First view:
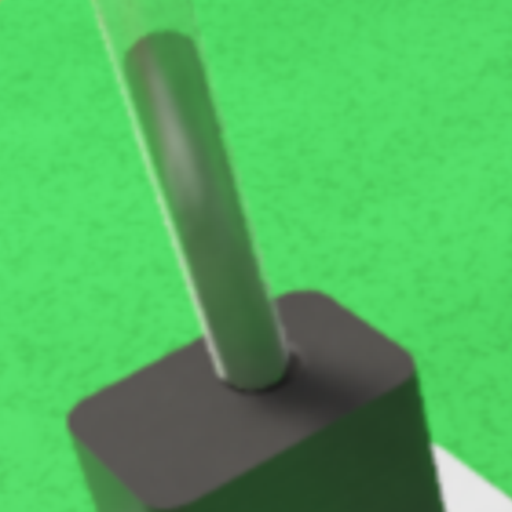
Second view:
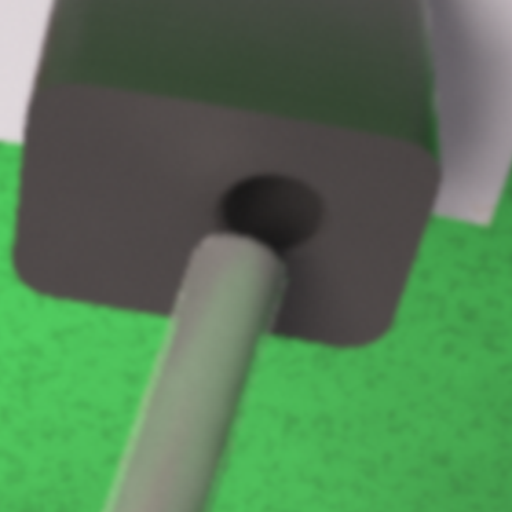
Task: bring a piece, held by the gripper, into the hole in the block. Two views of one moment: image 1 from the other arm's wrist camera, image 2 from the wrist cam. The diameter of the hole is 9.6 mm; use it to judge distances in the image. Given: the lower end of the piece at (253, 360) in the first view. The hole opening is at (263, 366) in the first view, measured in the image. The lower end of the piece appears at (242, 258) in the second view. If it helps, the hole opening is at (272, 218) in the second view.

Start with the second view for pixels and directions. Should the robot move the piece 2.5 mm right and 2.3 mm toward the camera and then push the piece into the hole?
Not yet. Swing the piece's back end 12.5 degrees right and 18.8 degrees toward the camera, pivoting on its leading end. Then make that move, and guide it straight in.
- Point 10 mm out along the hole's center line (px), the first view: (246, 301)
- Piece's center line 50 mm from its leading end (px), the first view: (173, 104)
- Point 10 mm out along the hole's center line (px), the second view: (268, 292)
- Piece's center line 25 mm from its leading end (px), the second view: (162, 499)
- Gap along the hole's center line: 3.5 mm
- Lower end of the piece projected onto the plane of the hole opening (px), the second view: (244, 233)
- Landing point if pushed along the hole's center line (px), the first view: (259, 383)
